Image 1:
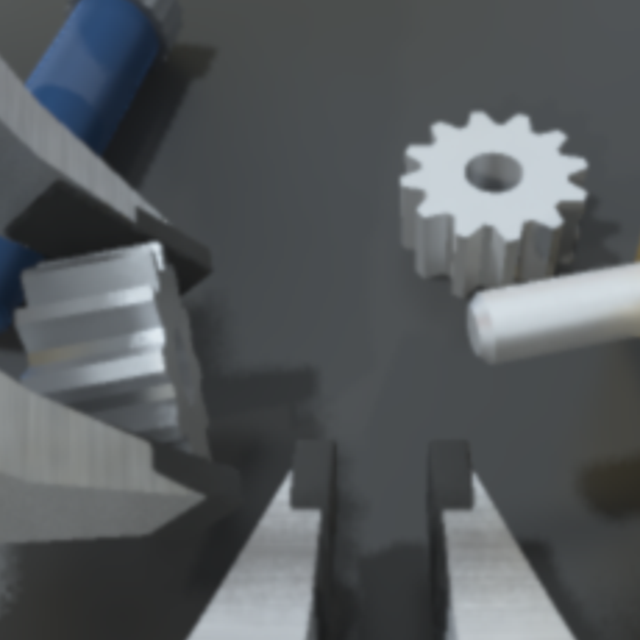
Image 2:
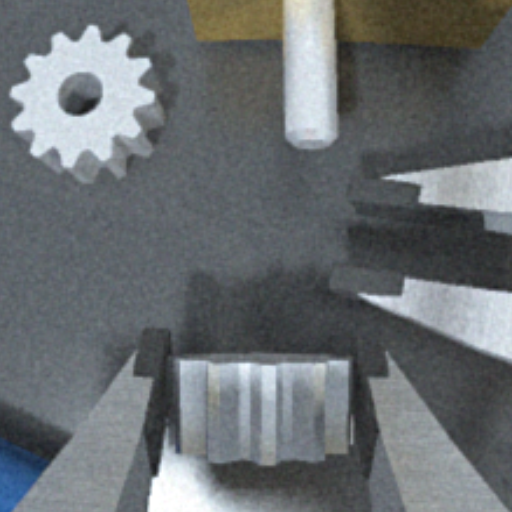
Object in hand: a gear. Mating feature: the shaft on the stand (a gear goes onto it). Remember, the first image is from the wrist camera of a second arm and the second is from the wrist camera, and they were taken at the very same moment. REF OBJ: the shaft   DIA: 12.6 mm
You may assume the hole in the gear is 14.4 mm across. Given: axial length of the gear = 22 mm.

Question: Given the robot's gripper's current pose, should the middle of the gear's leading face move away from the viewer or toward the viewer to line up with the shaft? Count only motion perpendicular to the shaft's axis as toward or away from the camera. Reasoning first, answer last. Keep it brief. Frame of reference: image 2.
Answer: Image 2: leading end at (261, 358), shaft at (311, 144)
Image 1: leading end at (184, 365), shaft at (473, 330)
Let g be the gap along the axis, d the offset away from image 2's camera, and s the offset to the right in image 2
s ≈ -12.0 mm
In image 2 it looks 51.1 mm out along the axis: 0.96 g + 0.28 d + 0.01 s = 51.1
In image 1 it looks -3.6 mm across the axis (down is positive): 0.62 d + 0.79 s = -3.6
Solving: g = 50.6 mm, d = 9.5 mm
Final answer: Toward
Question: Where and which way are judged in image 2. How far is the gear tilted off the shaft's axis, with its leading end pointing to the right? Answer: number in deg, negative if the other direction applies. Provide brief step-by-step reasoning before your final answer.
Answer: Leading end at (261, 358)
20 mm back along its center line: (261, 438)
If it were straight, that would be at (261, 438)
The difference has a component of 0.1 px to the left
At about 4.09 px/mm, that's 0.1 / 4.09 = 0.0 mm
Its rear end leans asin(0.0 / 20) = 0° that way
Final answer: 0
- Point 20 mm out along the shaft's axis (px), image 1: (358, 352)
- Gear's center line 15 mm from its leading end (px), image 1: (100, 381)
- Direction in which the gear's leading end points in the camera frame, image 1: [0.98, -0.19, 0.09]
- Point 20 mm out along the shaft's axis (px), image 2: (312, 227)
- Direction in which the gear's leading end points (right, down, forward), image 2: [0.00, -1.00, 0.07]
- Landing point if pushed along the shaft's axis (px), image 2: (262, 155)
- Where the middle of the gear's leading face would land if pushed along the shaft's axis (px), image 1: (454, 315)
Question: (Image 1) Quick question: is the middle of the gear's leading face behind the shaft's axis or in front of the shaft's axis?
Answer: Behind
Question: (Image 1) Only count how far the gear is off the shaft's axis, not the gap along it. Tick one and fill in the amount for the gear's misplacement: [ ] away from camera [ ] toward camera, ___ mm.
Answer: Away from camera, 14.9 mm
